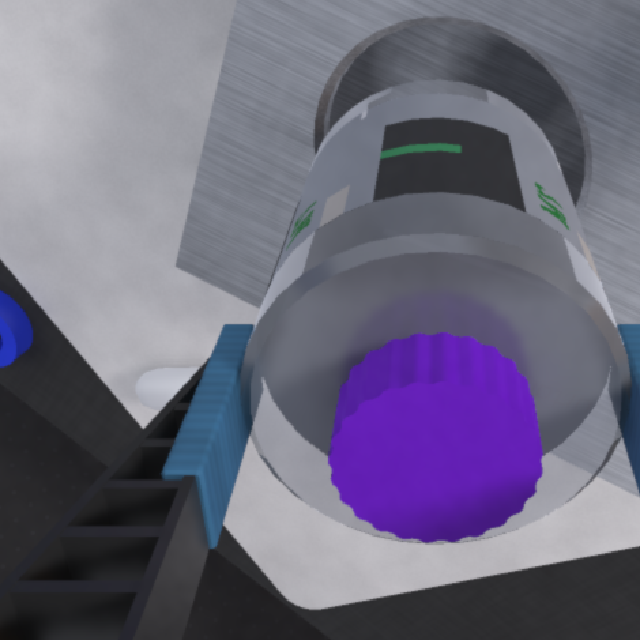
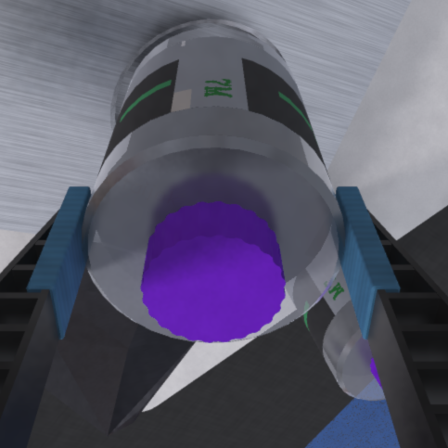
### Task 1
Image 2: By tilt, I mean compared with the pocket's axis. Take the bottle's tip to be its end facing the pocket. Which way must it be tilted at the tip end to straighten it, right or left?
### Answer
left
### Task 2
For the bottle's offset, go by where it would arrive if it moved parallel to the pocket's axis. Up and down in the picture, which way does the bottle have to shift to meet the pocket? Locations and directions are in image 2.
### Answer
Down
